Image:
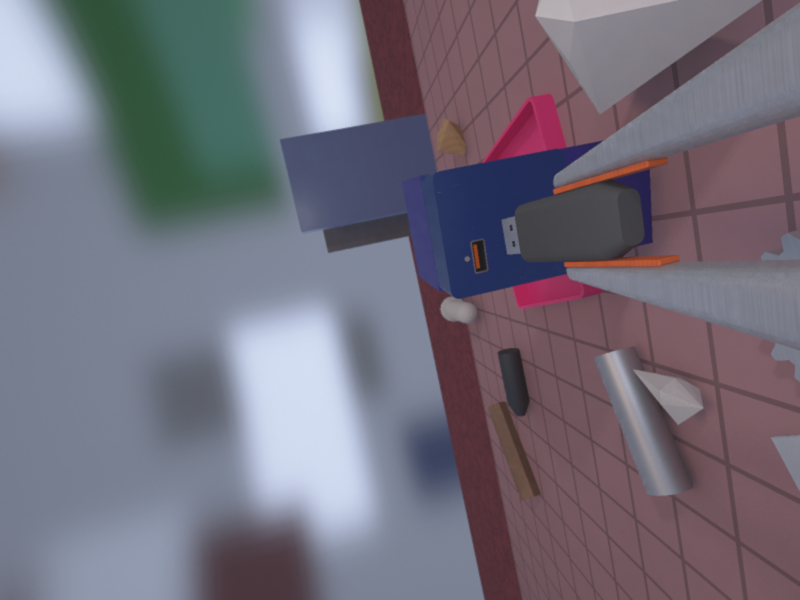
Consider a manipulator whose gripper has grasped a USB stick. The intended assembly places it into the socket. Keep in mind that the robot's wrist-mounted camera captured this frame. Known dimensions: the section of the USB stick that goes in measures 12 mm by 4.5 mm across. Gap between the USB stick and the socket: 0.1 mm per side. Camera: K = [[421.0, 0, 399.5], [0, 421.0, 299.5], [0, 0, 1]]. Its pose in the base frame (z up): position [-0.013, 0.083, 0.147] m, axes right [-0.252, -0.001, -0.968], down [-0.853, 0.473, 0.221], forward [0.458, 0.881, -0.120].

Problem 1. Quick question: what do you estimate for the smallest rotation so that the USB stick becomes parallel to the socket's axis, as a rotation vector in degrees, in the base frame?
[-4, 4, -7]
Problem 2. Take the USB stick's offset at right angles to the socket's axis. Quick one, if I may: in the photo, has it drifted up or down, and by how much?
Up, 9.7 mm
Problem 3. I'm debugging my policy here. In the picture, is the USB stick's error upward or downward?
Upward
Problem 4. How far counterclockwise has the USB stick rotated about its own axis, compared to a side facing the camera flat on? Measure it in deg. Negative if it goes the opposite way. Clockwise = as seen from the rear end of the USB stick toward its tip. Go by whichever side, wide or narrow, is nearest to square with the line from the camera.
+2.4
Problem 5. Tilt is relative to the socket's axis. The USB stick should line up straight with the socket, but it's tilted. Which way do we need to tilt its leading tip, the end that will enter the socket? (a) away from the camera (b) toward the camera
a
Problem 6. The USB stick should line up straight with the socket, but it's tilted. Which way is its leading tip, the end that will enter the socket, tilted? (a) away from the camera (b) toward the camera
b
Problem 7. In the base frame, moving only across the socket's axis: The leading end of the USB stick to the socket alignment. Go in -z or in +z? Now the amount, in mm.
+z, 3.2 mm
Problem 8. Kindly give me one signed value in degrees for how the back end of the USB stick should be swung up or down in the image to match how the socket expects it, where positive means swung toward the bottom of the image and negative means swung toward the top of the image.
+9.0°
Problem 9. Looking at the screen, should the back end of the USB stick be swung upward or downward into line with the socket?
downward
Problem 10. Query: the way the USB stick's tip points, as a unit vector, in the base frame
[0.56, 0.82, 0.10]
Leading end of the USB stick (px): (510, 236)
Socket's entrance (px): (479, 256)
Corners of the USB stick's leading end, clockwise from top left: (501, 219), (513, 217), (518, 252), (507, 254)
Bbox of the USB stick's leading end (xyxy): [501, 217, 518, 254]
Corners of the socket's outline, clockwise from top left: (471, 242), (483, 239), (487, 269), (475, 272)
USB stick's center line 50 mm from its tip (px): (620, 218)
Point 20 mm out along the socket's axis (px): (499, 262)
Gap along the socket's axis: 24.5 mm
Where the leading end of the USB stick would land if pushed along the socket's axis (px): (483, 231)
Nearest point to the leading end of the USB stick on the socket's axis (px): (504, 264)
